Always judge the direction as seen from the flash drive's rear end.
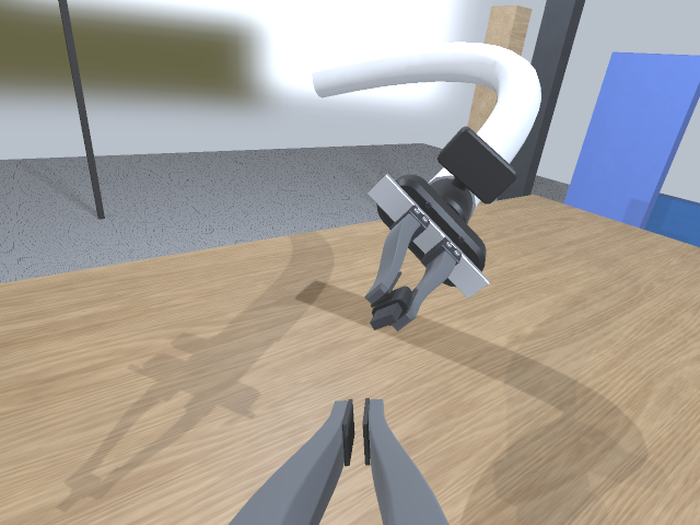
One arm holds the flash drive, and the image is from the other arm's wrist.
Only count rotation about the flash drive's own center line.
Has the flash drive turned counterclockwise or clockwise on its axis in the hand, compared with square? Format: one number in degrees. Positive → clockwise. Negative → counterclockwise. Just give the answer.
-16.0
